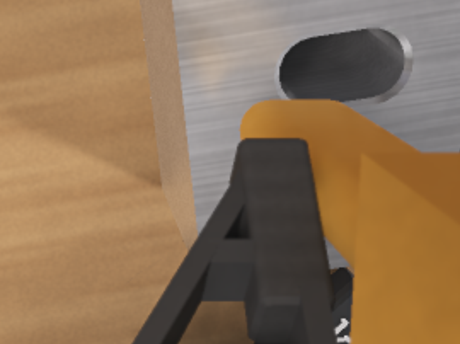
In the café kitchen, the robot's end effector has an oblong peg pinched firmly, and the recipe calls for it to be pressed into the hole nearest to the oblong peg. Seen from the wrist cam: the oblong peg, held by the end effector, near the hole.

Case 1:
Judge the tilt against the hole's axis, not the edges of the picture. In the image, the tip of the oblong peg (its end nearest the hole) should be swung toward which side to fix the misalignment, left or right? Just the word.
left
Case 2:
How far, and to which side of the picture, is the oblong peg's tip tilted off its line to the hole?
2.6° to the right
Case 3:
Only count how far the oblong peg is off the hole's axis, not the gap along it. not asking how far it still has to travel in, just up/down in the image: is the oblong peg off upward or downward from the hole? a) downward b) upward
a
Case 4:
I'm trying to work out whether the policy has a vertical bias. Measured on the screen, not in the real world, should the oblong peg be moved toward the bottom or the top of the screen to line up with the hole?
Top
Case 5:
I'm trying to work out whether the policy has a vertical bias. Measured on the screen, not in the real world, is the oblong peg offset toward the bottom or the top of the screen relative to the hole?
Bottom
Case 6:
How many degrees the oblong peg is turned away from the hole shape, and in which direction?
8.7° clockwise
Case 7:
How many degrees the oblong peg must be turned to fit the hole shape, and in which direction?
8.7° counterclockwise
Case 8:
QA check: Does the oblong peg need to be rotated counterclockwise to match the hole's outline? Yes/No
Yes
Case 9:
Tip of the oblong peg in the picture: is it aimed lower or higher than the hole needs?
lower
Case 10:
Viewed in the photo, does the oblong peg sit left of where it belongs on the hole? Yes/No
Yes
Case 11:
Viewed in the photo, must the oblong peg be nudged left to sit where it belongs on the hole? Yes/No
No
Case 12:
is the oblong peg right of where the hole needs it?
no
